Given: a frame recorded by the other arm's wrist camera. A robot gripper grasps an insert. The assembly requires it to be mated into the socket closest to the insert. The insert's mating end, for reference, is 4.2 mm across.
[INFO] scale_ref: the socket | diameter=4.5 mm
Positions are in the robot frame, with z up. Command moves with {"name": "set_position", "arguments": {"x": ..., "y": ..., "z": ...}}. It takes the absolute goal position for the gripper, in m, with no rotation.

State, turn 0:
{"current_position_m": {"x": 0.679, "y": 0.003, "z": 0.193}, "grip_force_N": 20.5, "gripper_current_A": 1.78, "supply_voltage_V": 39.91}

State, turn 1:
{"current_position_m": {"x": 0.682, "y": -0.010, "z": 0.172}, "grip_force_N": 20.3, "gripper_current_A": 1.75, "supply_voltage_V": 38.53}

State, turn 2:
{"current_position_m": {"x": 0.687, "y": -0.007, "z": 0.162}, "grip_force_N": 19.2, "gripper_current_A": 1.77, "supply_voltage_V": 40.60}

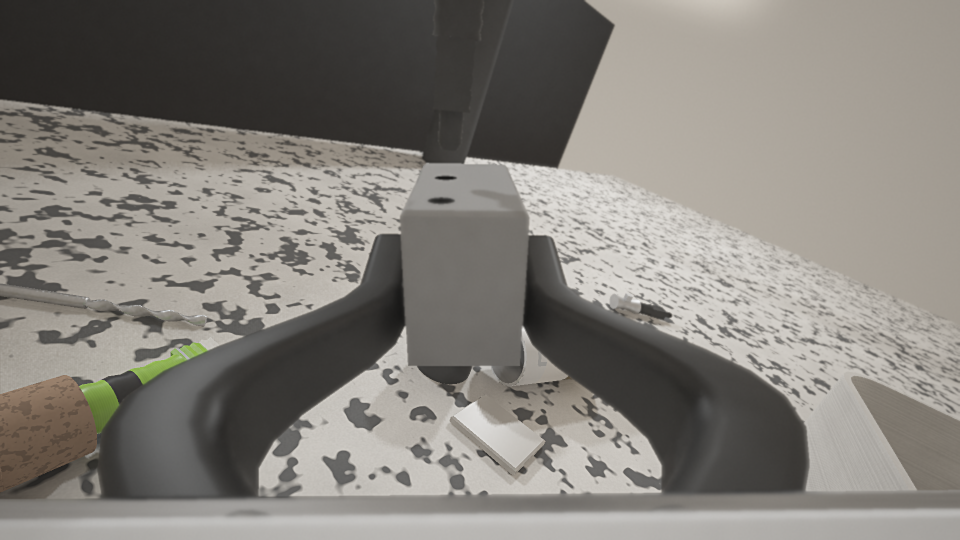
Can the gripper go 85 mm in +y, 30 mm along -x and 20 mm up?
{"name": "set_position", "arguments": {"x": 0.657, "y": 0.078, "z": 0.182}}
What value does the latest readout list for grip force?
19.2 N
